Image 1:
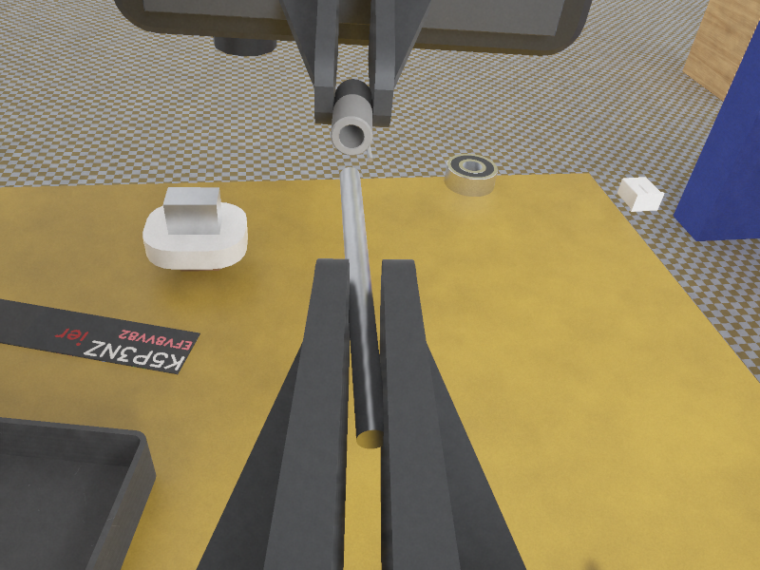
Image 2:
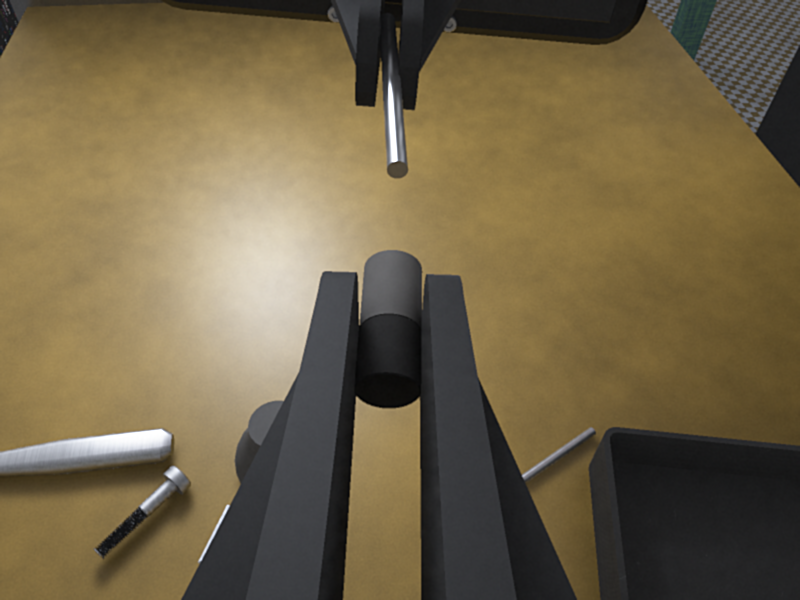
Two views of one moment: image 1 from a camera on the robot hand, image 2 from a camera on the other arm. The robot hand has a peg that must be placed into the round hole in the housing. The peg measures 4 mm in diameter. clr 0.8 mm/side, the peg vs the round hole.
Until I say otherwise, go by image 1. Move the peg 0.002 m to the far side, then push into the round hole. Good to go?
Not yet. Tilt the peg's back end 4° left and 3° to the near side, pivoting on its leading end. Then make that move, and push it straight in.
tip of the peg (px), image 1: (349, 176)
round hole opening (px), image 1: (351, 137)
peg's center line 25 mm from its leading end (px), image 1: (356, 255)
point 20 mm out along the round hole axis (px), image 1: (349, 179)
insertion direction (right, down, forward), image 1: [-0.02, -0.61, 0.79]
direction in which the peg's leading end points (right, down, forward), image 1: [-0.09, -0.66, 0.75]
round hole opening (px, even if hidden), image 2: (393, 268)
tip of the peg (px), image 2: (397, 169)
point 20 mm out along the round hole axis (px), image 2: (396, 188)
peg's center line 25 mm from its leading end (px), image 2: (392, 99)
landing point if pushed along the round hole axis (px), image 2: (393, 259)
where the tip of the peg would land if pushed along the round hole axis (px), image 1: (352, 128)
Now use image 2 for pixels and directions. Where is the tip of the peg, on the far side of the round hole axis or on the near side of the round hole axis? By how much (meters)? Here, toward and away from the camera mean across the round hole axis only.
0.002 m to the near side
